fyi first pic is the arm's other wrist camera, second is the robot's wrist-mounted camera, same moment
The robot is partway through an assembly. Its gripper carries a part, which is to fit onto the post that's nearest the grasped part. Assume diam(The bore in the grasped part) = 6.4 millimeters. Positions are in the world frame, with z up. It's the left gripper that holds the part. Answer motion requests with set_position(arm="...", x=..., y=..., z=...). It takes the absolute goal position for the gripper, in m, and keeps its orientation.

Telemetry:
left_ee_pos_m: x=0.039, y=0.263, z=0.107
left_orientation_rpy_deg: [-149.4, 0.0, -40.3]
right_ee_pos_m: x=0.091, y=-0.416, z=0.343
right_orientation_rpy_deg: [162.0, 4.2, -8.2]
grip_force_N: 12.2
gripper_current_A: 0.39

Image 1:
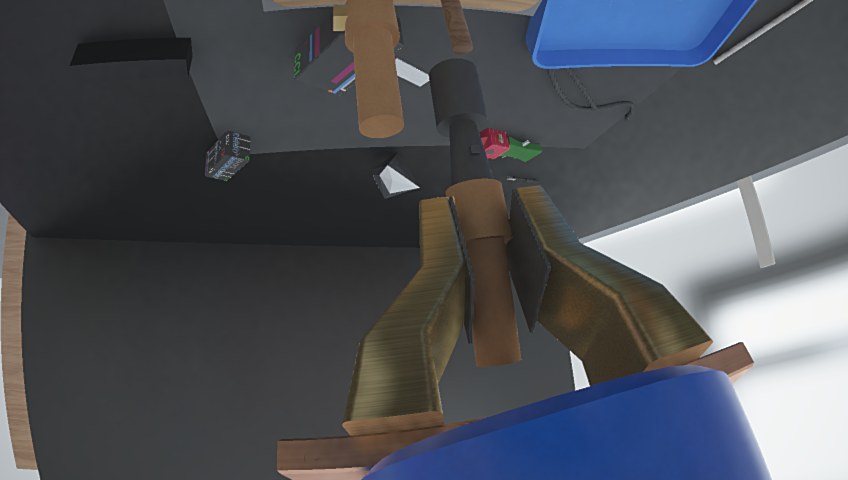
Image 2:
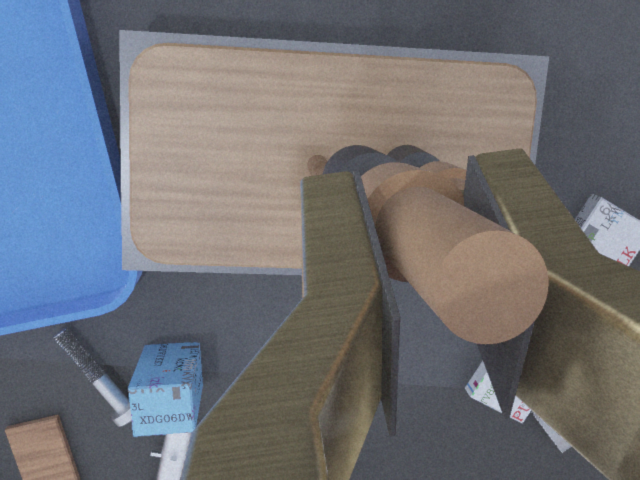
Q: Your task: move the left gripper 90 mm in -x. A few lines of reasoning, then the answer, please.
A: Now at x=0.039, y=0.263, z=0.107
Move by x=-0.090, y=0.000, z=0.000
x: 0.039 - 0.090 = -0.051
y: 0.263 + 0.000 = 0.263
z: 0.107 + 0.000 = 0.107
So: set_position(arm="left", x=-0.051, y=0.263, z=0.107)
